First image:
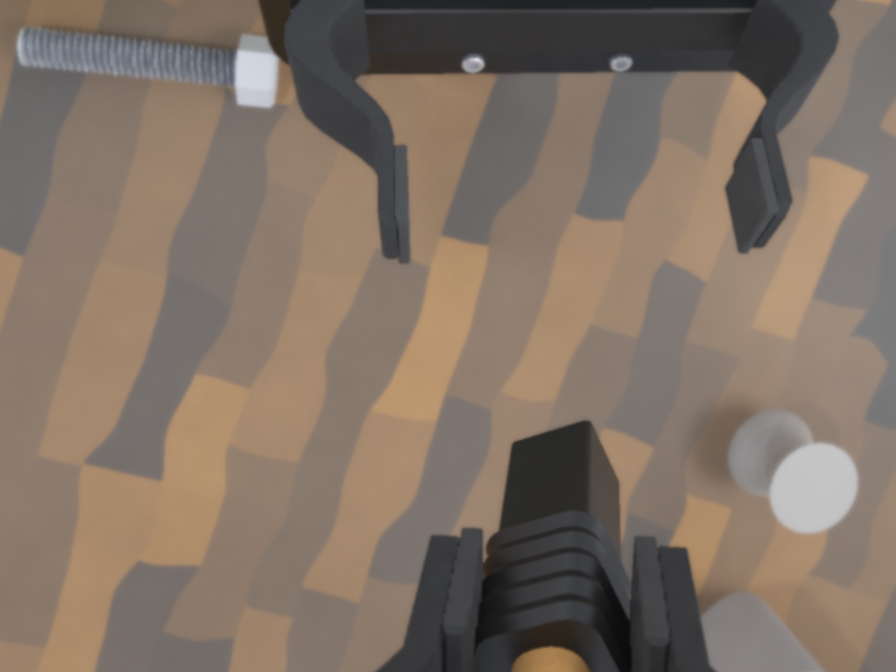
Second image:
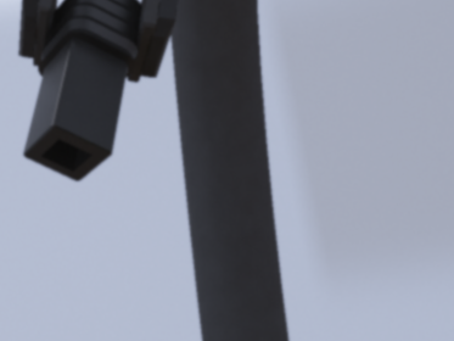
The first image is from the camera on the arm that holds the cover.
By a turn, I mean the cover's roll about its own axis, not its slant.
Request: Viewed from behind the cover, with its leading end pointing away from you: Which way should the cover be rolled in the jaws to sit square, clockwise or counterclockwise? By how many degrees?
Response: clockwise, 24°

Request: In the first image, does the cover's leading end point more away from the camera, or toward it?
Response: away
